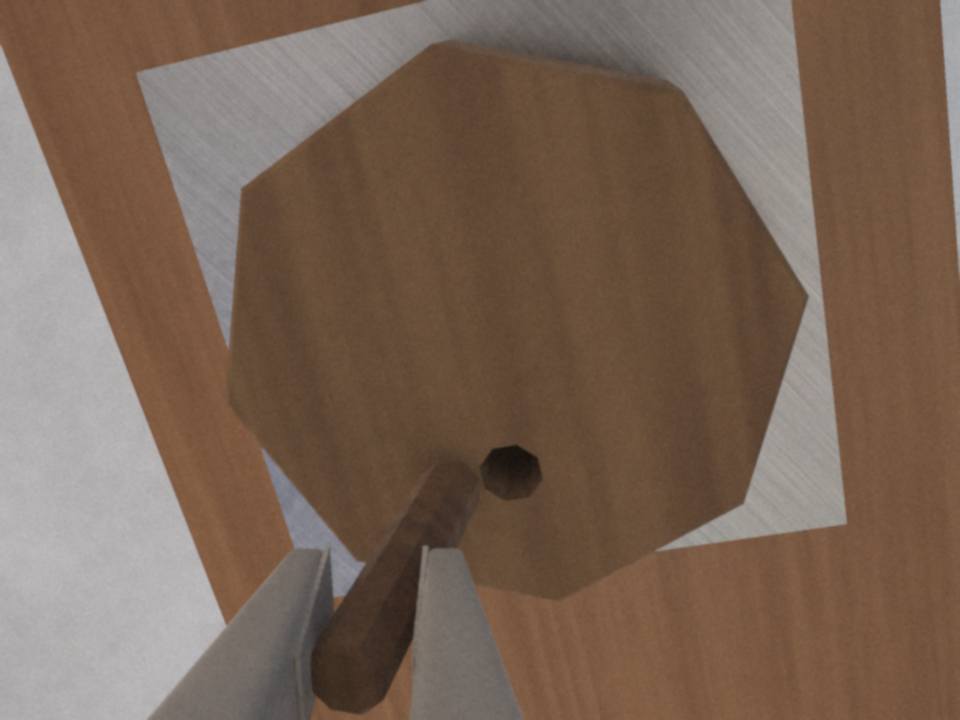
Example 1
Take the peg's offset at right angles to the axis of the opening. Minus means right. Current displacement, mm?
9 mm
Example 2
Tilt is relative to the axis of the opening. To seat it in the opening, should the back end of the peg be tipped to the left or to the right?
right
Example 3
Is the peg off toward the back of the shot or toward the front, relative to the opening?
Toward the back
